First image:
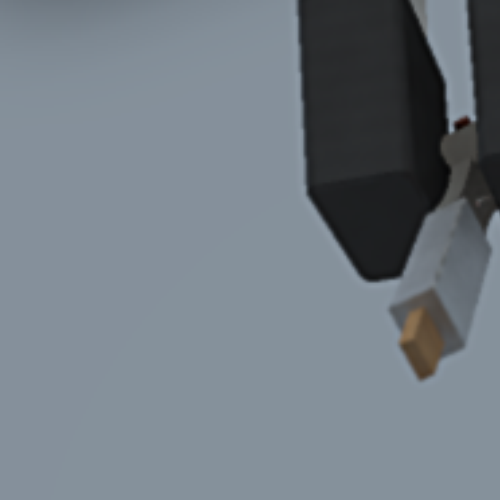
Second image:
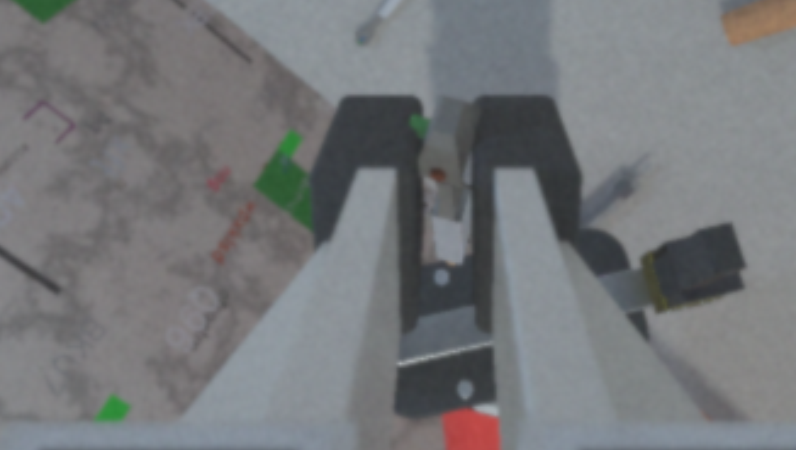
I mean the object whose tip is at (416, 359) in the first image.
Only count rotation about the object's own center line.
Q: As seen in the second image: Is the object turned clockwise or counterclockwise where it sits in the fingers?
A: Clockwise
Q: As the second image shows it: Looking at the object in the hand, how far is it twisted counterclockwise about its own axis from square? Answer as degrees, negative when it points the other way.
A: -16
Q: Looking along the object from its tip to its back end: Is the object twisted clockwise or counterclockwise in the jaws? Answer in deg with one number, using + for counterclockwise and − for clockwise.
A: 16
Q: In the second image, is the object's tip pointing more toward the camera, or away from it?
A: Away
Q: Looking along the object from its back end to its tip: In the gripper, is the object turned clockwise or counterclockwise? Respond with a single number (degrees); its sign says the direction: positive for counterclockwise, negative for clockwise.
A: -16
